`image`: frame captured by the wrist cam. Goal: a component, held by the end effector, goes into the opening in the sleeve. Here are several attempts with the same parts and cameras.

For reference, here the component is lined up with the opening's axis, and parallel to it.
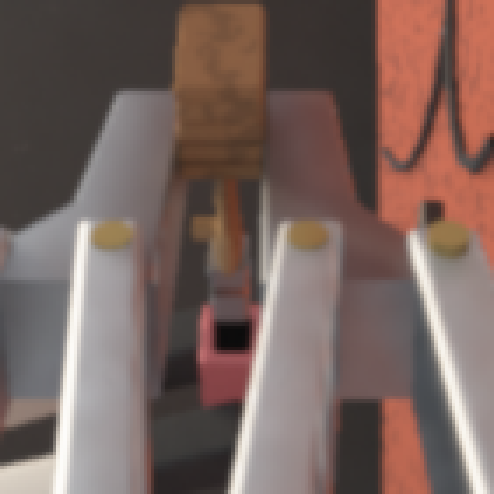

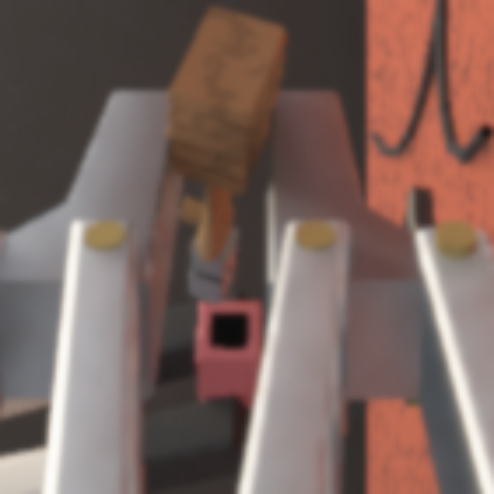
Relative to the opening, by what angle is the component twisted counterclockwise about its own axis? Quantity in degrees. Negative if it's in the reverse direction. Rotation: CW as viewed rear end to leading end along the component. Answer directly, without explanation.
-18
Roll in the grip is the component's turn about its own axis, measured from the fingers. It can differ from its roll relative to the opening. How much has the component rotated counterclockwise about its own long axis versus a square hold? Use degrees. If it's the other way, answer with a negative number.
-18
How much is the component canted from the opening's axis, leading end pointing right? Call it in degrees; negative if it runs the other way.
-3
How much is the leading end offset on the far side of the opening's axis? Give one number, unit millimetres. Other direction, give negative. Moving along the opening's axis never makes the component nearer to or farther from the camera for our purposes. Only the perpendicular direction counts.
2.0
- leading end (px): (211, 283)

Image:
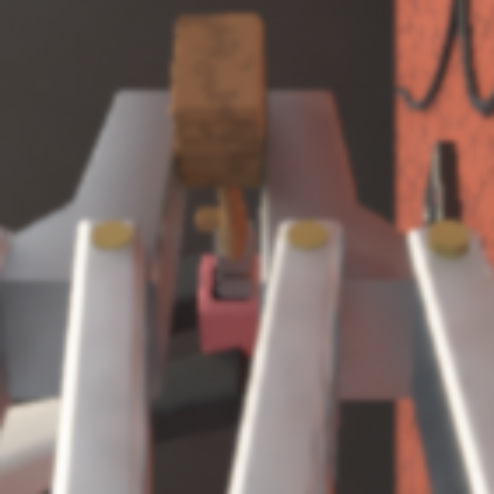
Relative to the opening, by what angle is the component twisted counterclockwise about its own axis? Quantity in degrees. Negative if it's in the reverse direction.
1
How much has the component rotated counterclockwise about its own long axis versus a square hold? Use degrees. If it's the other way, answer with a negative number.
0
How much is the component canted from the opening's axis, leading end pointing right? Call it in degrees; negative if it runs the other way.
1
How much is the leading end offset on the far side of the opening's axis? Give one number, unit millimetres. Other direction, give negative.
-1.3
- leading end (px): (239, 281)

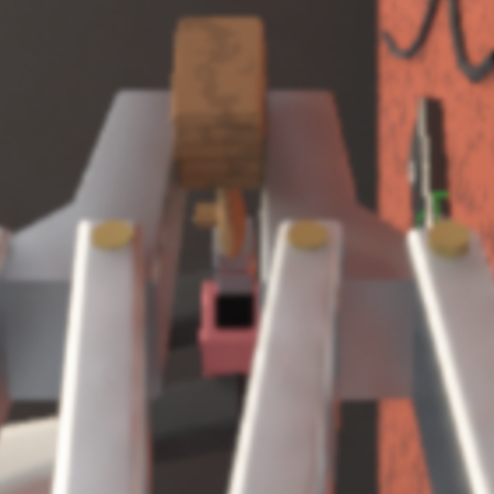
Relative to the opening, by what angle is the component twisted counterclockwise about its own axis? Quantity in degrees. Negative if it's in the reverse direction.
0
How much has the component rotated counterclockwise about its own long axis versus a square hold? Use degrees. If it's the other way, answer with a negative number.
0
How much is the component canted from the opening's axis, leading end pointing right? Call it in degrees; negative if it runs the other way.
1
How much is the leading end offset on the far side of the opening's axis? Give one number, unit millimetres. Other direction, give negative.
3.7
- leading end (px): (236, 276)

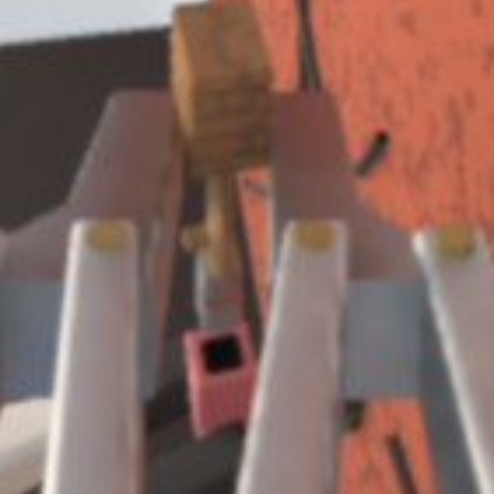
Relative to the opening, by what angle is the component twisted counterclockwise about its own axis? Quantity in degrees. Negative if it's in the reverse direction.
0
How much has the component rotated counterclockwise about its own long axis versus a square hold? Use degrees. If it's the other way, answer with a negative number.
14
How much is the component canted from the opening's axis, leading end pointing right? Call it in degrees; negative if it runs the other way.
-2
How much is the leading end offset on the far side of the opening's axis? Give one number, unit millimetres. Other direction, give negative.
-0.3
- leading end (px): (219, 316)
